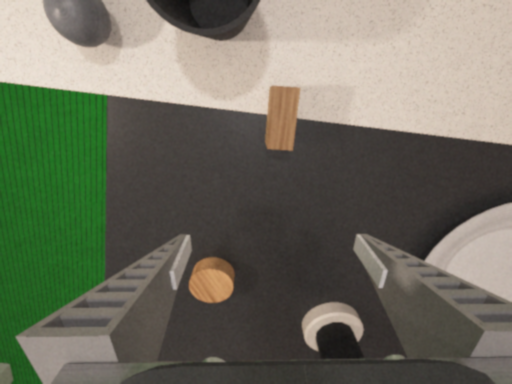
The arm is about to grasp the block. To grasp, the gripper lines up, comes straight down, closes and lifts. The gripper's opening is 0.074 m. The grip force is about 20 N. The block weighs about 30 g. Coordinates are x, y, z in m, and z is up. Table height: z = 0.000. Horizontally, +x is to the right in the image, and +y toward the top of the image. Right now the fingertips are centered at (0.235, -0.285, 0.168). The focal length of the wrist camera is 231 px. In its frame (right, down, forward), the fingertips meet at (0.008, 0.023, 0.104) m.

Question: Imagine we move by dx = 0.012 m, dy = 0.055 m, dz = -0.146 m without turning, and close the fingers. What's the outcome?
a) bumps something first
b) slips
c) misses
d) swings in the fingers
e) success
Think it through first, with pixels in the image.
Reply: Open fingertips: (234, 101) and (312, 102)
Their height above the table: 0.022 m
Way in: clear.
The fingers overlap it by 0.016 m from their tips.
Width at the pads: 0.024 m
Once gripped, the pads press on it about 5° from head-on.
Weight: about 30 g
Center of mass: (280, 117), 0.014 m horizontally from the middle of where it's gripped
The pads can hold that.
Answer: e

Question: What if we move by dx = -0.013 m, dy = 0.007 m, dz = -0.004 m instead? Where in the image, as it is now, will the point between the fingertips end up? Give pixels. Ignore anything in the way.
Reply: (243, 223)

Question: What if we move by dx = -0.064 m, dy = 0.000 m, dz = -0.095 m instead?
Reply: (185, 175)

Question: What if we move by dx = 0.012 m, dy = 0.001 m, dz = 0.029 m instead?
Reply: (318, 290)

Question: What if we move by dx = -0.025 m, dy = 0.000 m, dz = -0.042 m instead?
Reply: (226, 202)

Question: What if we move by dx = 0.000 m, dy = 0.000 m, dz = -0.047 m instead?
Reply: (266, 198)

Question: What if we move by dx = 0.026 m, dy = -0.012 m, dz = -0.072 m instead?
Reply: (298, 198)

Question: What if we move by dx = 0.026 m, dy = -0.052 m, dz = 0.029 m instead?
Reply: (338, 383)

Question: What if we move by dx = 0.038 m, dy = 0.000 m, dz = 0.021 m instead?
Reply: (381, 274)
